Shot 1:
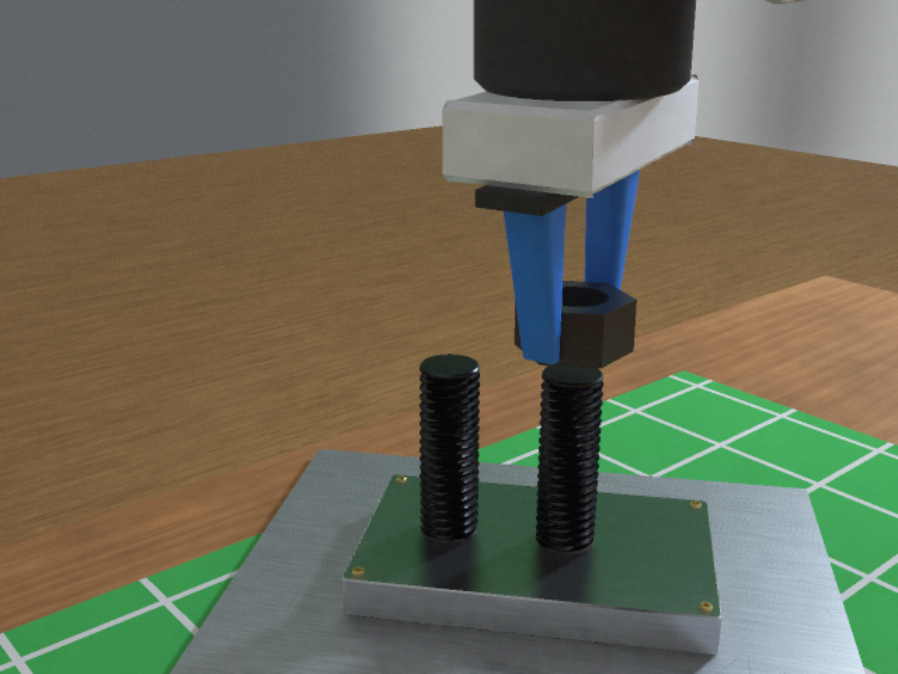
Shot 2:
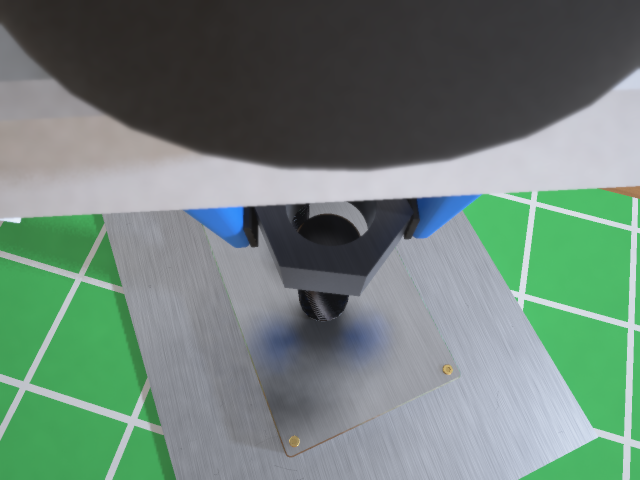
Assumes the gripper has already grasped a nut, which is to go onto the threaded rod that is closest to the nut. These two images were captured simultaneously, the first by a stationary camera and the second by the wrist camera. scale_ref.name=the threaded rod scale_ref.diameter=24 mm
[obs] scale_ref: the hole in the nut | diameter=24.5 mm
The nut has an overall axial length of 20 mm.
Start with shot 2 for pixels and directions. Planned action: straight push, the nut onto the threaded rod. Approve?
Yes. It's lined up and straight, so slide it straight on.
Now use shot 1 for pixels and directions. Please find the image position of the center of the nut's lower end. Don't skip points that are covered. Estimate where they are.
x=573, y=348
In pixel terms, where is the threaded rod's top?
x=572, y=372
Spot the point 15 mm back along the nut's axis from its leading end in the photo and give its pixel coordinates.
x=574, y=310
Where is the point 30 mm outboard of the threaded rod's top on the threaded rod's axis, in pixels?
x=576, y=296
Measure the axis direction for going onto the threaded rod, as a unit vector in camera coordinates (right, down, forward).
[0.00, 0.94, 0.34]
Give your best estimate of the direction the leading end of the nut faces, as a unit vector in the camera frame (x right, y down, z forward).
[0.00, 0.94, 0.34]
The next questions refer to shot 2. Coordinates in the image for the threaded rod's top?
x=328, y=244
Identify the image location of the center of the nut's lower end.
x=328, y=232
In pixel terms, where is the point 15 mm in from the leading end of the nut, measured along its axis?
x=330, y=212
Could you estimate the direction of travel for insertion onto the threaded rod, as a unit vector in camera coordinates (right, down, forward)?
[-0.02, 0.36, 0.93]
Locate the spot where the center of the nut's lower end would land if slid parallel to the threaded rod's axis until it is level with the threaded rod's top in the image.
x=327, y=243
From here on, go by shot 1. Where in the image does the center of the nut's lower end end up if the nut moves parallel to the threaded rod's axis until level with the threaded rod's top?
x=572, y=372
